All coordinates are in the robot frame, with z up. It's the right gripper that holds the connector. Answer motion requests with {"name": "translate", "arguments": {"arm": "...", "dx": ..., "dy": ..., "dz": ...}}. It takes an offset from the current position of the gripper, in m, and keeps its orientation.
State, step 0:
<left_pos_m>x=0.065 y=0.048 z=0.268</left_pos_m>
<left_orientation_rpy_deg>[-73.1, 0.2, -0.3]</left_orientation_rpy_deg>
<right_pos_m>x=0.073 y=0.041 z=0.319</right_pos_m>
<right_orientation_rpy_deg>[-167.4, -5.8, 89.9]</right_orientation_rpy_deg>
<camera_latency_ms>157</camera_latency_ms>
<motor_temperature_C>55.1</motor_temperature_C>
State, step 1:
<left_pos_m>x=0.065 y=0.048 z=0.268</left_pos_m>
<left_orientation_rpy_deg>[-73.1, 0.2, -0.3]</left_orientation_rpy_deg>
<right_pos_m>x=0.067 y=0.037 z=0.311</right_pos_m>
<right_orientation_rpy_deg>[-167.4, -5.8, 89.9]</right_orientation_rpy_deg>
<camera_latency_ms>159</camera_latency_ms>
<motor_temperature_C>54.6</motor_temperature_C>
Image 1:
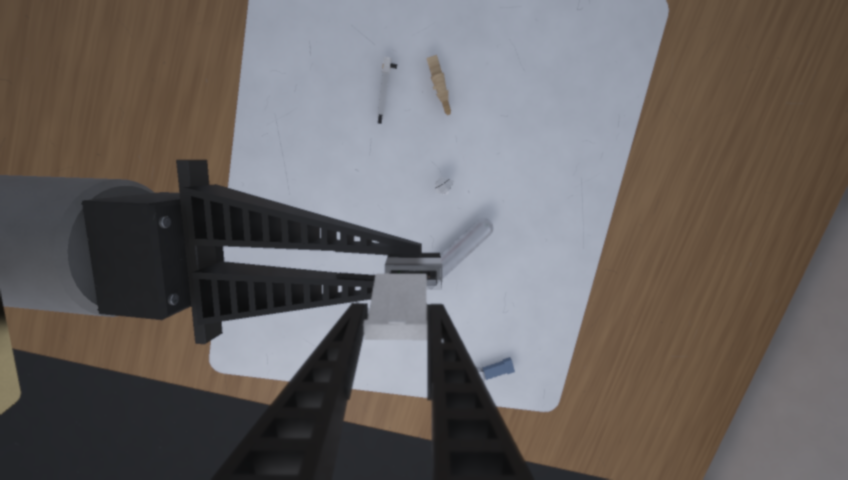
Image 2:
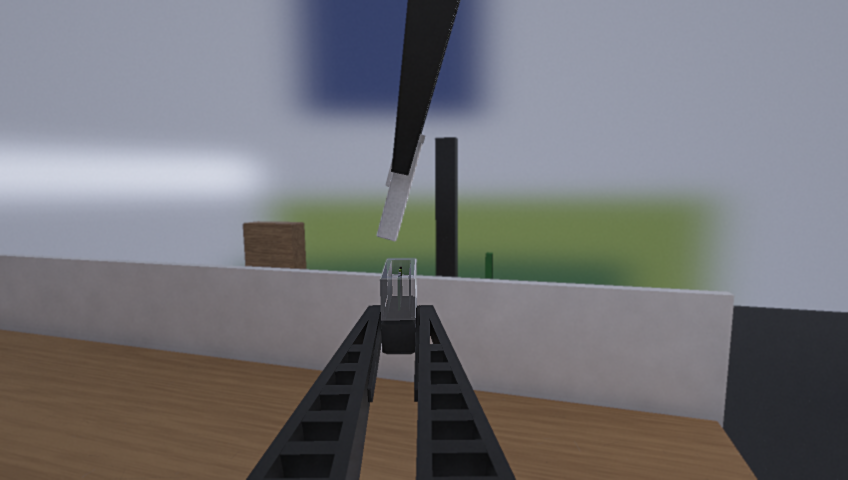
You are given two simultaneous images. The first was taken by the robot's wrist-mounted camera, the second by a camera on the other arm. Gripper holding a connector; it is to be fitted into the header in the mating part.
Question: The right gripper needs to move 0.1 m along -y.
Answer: {"name": "translate", "arguments": {"arm": "right", "dx": 0.000, "dy": -0.100, "dz": 0.000}}
